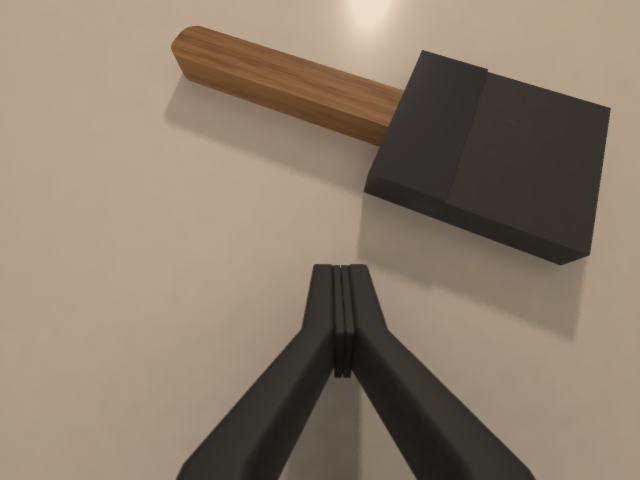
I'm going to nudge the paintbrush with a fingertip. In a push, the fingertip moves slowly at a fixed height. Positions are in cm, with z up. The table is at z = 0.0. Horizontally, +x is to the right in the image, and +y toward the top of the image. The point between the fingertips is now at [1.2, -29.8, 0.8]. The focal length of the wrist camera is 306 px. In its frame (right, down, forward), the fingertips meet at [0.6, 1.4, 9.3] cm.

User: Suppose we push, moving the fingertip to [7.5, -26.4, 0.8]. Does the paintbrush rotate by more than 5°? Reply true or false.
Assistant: true
